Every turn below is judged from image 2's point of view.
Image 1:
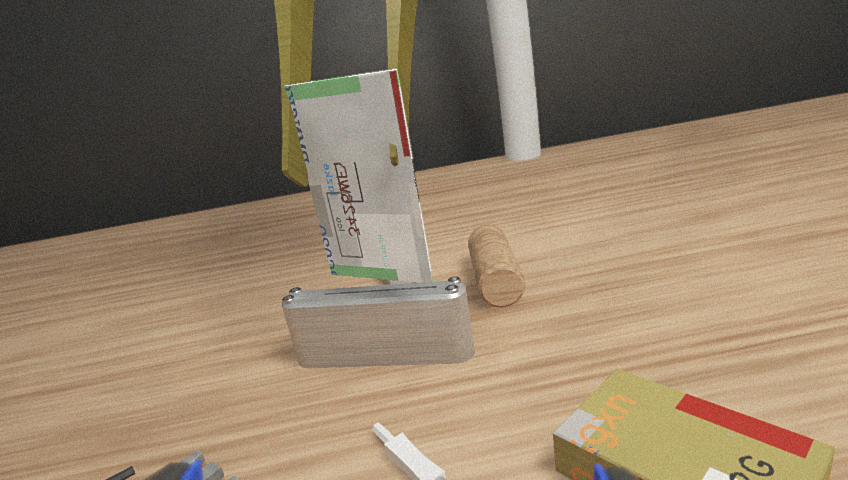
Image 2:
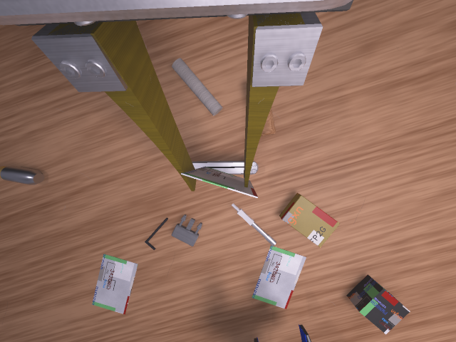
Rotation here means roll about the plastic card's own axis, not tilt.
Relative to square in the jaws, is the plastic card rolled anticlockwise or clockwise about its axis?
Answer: Clockwise
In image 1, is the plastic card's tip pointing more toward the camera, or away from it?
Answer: Away
